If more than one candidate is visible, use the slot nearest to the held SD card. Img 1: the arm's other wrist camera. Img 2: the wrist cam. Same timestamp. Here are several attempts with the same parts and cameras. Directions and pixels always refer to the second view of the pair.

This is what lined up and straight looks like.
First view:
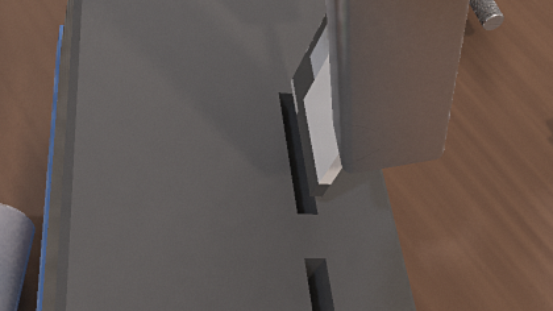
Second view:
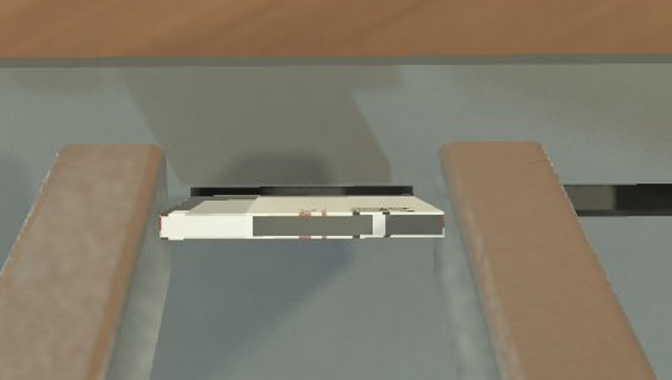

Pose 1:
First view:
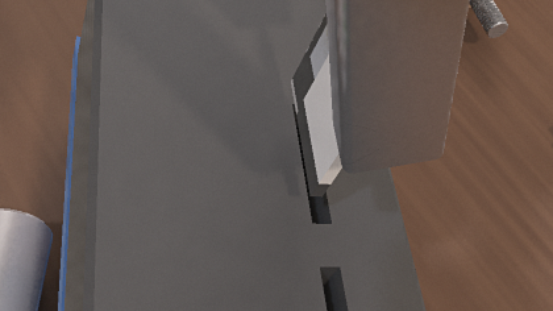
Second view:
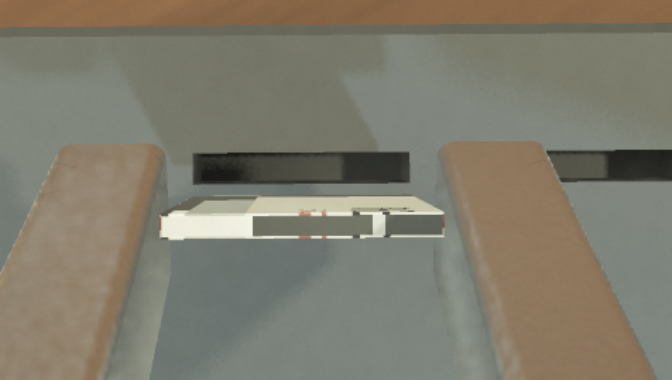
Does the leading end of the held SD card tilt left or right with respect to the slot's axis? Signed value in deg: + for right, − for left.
0
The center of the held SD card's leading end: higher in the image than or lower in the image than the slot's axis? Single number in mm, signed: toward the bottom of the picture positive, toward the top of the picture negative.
3.9
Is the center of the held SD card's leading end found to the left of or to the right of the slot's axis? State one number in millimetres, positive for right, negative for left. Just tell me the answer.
0.1
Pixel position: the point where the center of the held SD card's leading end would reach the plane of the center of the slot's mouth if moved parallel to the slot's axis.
(301, 201)

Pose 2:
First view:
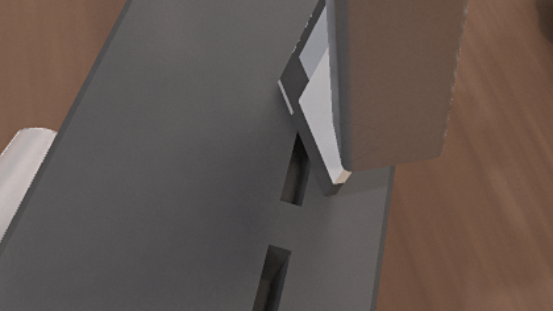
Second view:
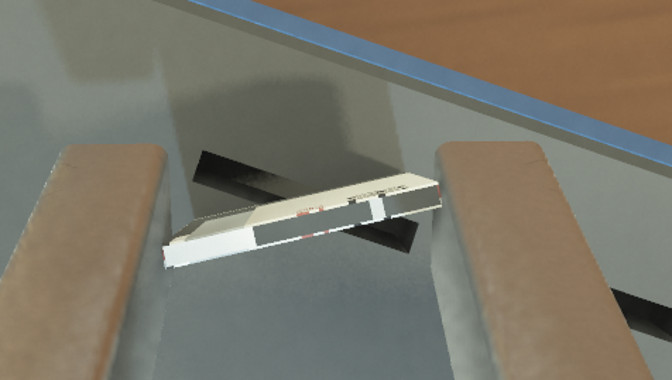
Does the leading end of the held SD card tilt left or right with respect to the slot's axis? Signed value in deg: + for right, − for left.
3
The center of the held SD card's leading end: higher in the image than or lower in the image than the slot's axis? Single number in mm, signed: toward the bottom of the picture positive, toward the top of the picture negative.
0.2
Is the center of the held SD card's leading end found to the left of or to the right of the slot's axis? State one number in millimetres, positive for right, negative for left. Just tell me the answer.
-0.5
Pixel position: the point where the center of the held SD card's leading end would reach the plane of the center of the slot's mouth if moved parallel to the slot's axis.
(301, 204)
